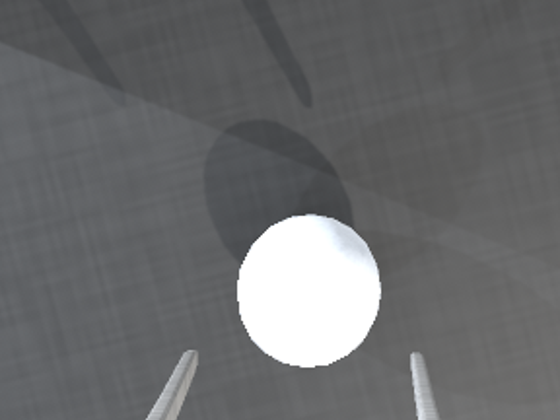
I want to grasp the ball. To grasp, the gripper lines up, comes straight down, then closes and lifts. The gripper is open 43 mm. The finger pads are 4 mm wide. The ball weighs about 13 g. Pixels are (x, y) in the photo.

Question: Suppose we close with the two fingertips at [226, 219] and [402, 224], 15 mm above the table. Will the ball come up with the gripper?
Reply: No.
